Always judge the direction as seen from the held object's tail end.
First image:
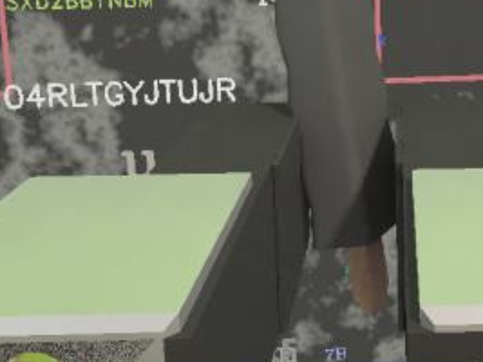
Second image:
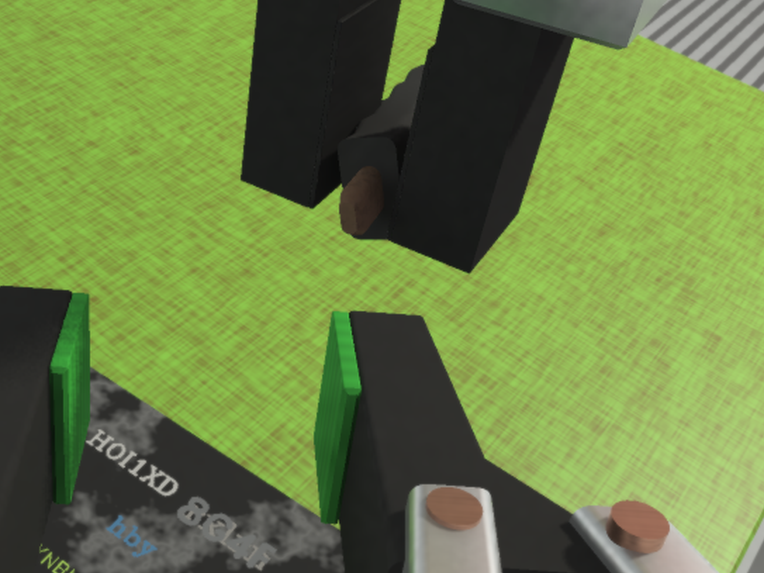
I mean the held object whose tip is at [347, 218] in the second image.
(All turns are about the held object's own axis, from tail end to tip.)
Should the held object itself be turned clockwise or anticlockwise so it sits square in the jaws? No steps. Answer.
Anticlockwise
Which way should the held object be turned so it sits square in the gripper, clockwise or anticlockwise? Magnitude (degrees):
Anticlockwise, 19.5°
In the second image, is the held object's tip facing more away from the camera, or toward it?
Toward
